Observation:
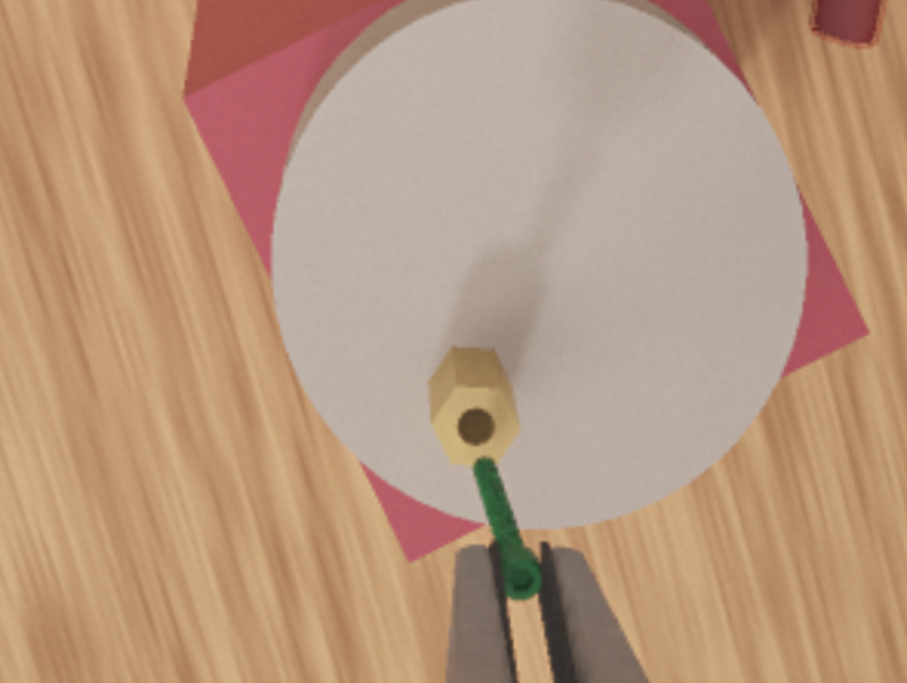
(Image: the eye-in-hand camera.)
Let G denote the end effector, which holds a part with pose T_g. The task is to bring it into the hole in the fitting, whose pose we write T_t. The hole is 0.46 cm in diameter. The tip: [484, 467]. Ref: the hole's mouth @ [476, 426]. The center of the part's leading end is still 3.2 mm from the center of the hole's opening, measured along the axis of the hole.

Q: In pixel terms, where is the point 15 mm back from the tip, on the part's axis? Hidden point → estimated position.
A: [505, 531]
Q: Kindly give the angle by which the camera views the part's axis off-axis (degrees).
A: 26
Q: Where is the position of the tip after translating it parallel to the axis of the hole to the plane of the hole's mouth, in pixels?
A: [482, 455]
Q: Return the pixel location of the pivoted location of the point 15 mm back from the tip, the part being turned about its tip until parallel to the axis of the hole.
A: [493, 531]
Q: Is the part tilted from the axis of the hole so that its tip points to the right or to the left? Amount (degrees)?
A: 5° left
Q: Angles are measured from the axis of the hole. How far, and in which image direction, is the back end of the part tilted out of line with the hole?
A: 5° to the right
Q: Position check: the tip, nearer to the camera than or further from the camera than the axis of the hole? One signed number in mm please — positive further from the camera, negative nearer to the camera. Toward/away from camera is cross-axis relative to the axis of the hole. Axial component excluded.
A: 3
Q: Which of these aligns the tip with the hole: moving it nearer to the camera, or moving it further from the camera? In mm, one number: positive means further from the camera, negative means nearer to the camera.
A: -3
